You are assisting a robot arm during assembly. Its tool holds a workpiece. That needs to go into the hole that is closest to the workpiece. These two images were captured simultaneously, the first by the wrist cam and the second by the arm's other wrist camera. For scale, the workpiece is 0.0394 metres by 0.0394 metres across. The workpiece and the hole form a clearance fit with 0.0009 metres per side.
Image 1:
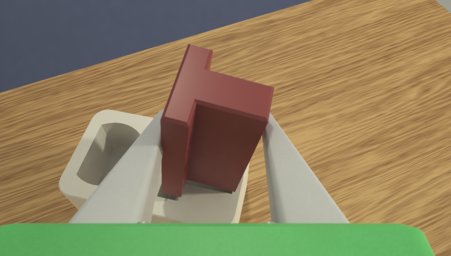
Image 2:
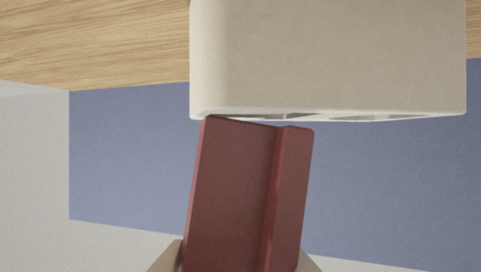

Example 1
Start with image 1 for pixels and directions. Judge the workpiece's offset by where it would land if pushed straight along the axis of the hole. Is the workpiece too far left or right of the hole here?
right
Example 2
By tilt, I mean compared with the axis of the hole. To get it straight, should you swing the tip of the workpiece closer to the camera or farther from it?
closer
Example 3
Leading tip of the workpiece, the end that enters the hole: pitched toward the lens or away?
Away
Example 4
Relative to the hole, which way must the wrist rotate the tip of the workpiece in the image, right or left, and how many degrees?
Right, 8 degrees
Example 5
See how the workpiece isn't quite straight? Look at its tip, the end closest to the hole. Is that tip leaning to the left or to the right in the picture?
Left
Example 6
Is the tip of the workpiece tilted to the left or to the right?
The tip is tilted to the left.
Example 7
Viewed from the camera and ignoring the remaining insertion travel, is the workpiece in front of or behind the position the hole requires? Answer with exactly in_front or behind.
in_front
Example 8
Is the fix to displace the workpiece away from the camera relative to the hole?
Yes
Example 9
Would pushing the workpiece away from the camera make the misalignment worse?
No
